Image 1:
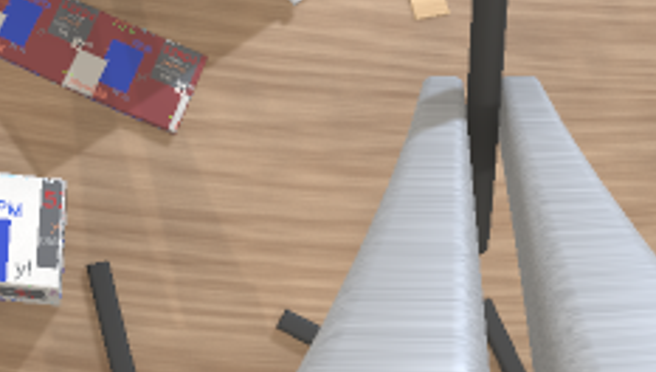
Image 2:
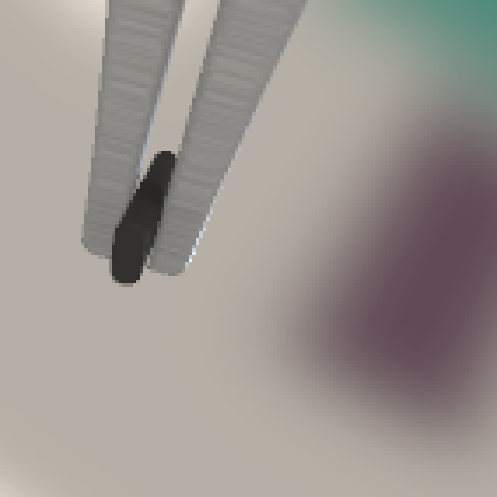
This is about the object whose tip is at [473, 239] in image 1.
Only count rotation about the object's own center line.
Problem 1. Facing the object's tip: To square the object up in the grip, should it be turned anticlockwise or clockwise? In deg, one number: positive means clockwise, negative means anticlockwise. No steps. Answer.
7
